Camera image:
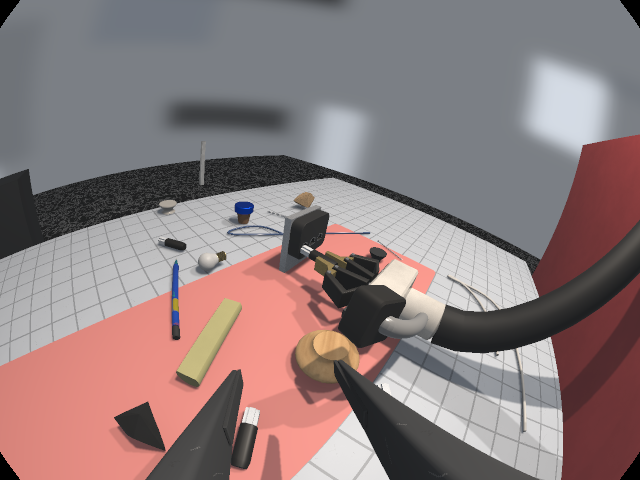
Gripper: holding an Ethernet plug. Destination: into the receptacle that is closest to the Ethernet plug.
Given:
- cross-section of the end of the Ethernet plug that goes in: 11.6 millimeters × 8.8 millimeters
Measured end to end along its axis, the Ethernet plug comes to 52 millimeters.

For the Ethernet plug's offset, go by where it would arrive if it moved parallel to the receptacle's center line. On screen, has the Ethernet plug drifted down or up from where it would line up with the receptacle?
Down
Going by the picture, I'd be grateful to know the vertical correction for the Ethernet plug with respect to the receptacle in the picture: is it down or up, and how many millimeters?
Up, 3.1 mm
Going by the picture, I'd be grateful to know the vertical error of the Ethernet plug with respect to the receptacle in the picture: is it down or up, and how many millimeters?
Down, 3.1 mm
